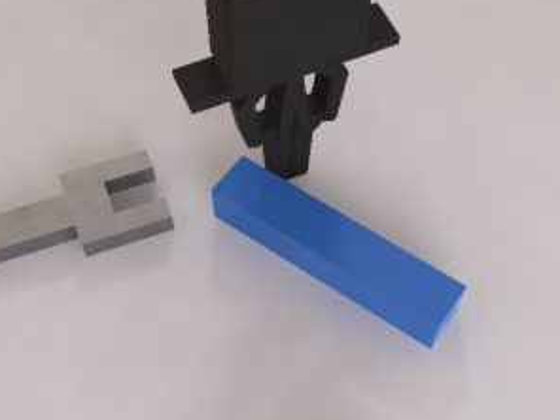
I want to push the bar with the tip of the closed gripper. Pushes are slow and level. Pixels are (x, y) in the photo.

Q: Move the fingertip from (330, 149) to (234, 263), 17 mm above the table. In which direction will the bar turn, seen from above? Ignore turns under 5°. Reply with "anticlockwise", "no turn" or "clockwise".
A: anticlockwise
